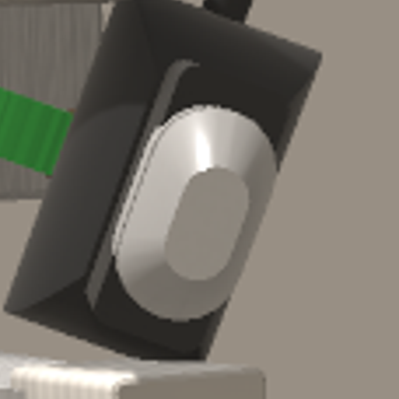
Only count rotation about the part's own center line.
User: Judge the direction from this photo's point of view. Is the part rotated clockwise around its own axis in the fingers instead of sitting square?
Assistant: Yes
